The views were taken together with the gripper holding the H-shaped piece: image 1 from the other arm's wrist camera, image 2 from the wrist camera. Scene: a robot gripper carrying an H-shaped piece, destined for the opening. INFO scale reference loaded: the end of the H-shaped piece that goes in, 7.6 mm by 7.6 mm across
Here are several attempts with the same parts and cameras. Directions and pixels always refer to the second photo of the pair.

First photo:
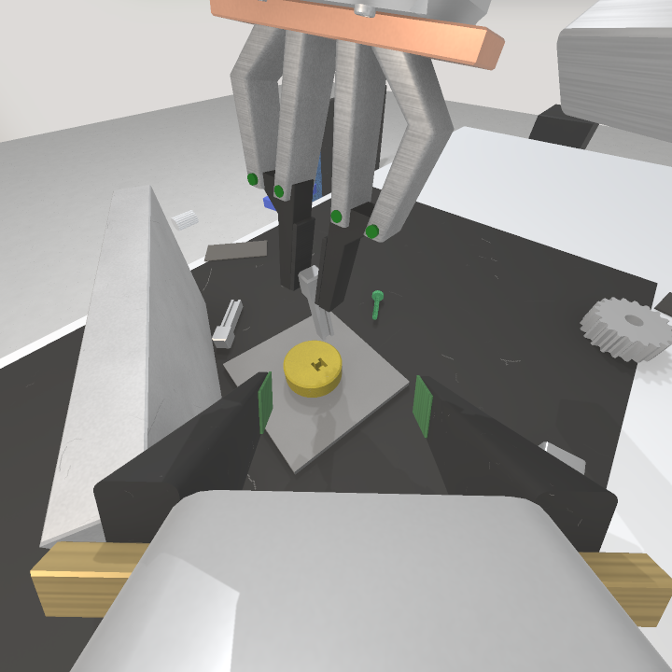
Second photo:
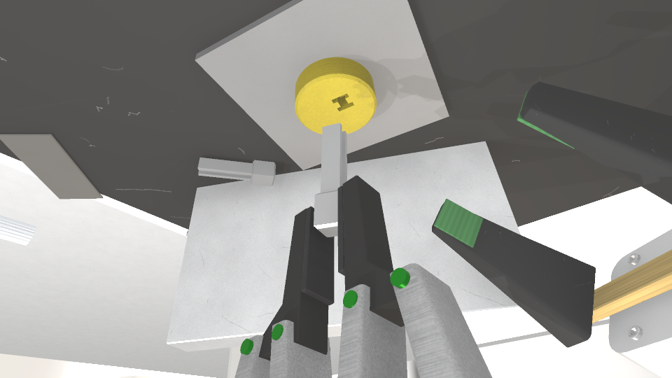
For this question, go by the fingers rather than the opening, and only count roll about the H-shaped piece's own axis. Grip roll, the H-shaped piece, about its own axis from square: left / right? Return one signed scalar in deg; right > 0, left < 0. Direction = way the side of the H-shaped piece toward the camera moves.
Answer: 20
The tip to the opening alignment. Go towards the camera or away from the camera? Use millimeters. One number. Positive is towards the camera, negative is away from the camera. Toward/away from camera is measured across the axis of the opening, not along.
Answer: -6.1
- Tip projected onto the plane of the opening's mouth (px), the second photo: (332, 93)

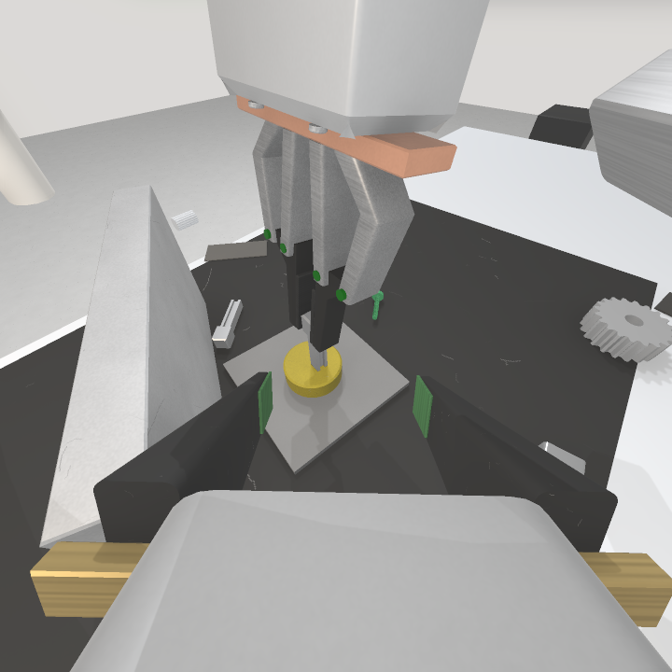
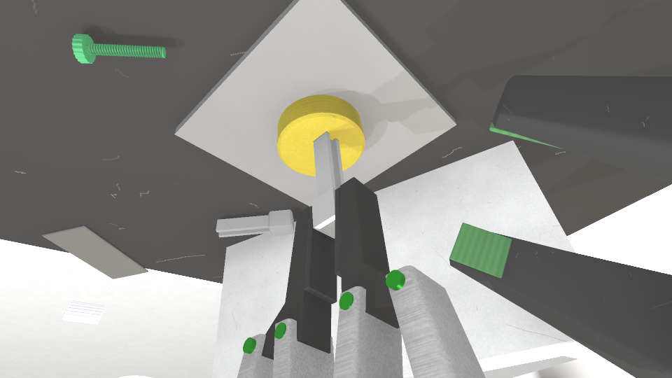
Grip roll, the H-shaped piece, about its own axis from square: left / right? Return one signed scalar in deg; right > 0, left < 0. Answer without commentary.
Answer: 0
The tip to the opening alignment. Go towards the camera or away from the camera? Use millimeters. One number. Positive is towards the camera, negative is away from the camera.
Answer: 0.0
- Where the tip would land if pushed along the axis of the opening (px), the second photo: (326, 141)
